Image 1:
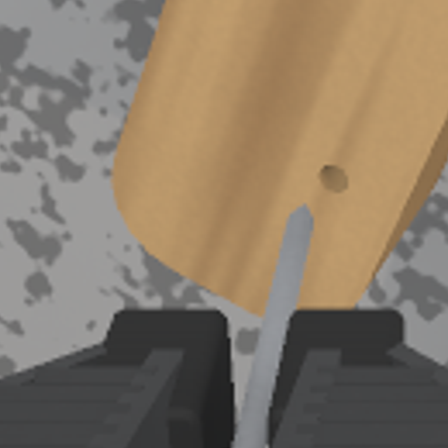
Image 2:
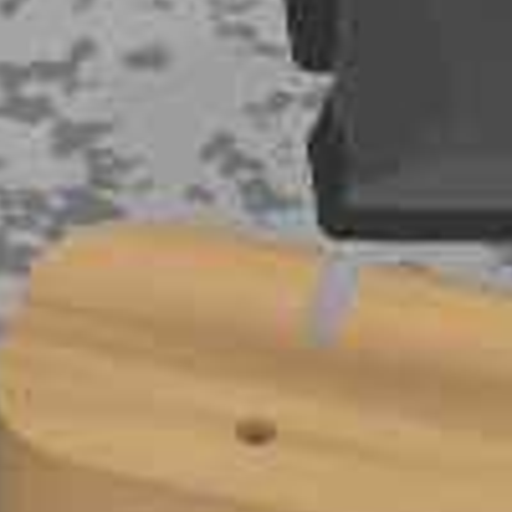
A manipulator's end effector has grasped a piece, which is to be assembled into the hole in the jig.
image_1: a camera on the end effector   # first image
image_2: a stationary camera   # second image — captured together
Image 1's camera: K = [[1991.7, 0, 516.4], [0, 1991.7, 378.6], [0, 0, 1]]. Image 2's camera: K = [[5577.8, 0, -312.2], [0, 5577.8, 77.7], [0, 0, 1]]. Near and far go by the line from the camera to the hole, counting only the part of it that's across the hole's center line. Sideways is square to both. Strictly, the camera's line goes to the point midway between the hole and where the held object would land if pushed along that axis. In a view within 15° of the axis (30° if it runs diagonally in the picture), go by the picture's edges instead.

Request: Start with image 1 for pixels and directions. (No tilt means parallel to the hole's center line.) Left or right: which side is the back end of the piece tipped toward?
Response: Right
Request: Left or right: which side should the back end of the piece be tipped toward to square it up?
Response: Left
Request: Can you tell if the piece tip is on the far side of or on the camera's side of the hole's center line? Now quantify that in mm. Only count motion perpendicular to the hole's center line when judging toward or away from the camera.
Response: camera's side, 3 mm
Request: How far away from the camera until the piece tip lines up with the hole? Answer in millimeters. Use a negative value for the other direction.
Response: 3
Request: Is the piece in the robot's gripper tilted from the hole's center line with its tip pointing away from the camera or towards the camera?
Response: away
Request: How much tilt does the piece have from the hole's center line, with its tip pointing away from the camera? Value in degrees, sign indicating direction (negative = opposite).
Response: 18
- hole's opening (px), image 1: (333, 178)
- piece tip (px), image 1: (304, 205)
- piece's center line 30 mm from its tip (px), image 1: (264, 381)
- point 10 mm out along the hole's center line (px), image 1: (288, 240)
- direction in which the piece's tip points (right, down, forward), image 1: [0.00, -0.48, 0.88]
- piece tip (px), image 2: (305, 344)
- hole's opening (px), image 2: (254, 430)
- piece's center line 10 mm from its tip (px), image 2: (344, 269)
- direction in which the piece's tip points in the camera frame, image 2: [-0.16, 0.53, 0.84]
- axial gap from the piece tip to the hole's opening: 9 mm
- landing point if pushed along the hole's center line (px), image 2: (299, 439)
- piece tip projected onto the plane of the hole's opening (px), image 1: (344, 152)
